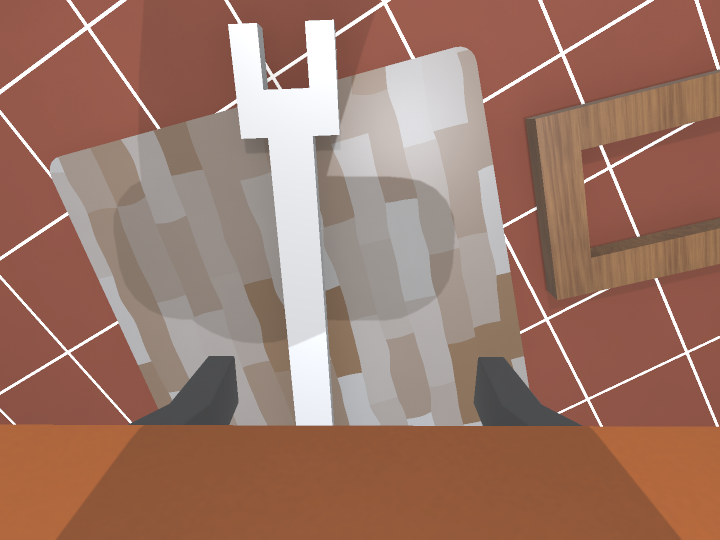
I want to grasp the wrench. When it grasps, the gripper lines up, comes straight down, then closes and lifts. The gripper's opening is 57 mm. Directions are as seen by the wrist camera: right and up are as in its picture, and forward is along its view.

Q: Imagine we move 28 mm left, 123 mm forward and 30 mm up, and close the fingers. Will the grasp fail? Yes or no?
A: No

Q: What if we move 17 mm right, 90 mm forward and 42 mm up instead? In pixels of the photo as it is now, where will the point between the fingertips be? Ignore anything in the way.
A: [396, 234]

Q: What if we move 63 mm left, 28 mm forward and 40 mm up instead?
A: [147, 225]

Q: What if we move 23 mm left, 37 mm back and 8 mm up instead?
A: [213, 388]

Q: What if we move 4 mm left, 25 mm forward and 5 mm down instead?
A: [343, 378]
